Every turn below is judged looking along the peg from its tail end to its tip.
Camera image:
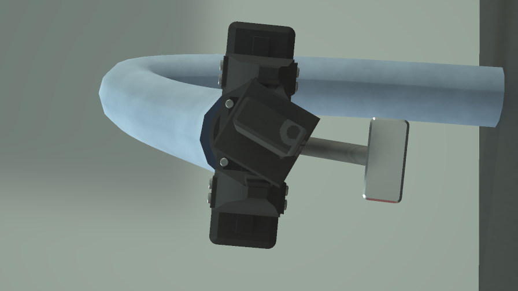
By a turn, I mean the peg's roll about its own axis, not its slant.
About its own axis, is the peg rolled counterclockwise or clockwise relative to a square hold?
counterclockwise
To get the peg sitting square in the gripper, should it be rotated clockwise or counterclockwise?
clockwise
